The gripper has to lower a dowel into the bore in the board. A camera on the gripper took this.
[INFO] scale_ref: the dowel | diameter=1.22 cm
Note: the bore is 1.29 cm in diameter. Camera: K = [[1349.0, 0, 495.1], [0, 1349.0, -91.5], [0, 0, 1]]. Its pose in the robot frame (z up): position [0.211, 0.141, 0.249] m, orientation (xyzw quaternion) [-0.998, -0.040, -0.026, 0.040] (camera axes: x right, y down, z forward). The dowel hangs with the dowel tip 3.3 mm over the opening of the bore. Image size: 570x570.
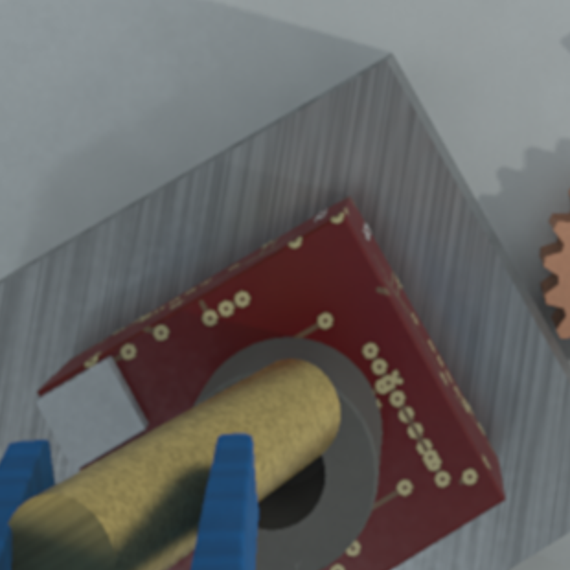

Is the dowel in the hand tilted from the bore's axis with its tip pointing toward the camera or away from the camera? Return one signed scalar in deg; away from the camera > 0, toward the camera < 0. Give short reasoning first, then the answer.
Tip at [294, 409]
30 mm back along its center line: [157, 498]
If it were straight, that would be at [266, 498]
The difference has a component of 40.2 px away from the camera
At about 10.41 px/mm, that's 40.2 / 10.41 = 3.9 mm
Its tail end leans asin(3.9 / 30) = 7° that way, so its tip points toward the camera
Final answer: -7

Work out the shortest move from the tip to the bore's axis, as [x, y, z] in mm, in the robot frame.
[-2.0, -9.1, 0.0]

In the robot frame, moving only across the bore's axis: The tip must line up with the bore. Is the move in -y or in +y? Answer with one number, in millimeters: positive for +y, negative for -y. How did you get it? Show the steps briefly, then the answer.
Move right ≈ 0.0 mm, along [0.97, -0.22, 0.00]
Move away from the camera ≈ 9.3 mm, along [-0.22, -0.97, 0.00]
y: 0.0 × -0.22 + 9.3 × -0.97 = -9.0 mm
Final answer: -9.0

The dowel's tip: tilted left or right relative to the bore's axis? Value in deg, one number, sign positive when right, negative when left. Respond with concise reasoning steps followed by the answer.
Tip at [294, 409]
30 mm back along its center line: [157, 498]
If it were straight, that would be at [266, 498]
The difference has a component of 103.9 px left
At about 10.03 px/mm, that's 103.9 / 10.03 = 10.4 mm
Its tail end leans asin(10.4 / 30) = 20° that way, so its tip points right
Final answer: +20

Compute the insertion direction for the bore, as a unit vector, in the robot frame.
[0.00, 0.00, -1.00]

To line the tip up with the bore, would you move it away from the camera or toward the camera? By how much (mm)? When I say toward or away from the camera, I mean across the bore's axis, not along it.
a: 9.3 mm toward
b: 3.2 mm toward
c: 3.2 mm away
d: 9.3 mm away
d
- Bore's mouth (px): [273, 476]
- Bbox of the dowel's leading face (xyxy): [249, 359, 339, 461]
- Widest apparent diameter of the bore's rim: 108 px
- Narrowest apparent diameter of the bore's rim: 103 px
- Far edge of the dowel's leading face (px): [281, 457]
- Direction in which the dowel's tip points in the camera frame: [0.32, 0.05, 0.95]
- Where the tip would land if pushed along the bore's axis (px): [296, 402]
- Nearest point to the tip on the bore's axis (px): [270, 485]
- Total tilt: 22°
